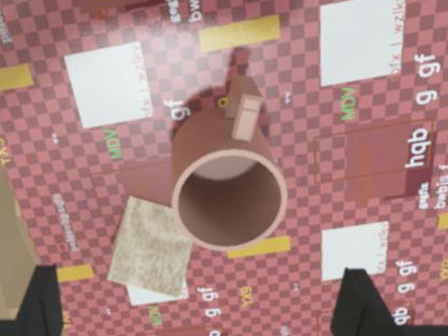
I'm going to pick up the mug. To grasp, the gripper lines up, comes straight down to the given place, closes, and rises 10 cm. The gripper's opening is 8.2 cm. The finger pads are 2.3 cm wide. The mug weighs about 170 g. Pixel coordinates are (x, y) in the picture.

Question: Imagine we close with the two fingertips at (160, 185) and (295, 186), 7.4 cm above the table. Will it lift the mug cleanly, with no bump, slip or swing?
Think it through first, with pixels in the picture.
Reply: Way in: clear.
The fingers overlap it by 0.5 cm from their tips.
Width at the pads: 6.9 cm
Once gripped, the pads press on it head-on.
Weight: about 170 g
Center of mass: (224, 164), 0.3 cm horizontally from the middle of where it's gripped
The pads can hold that.
Answer: Yes
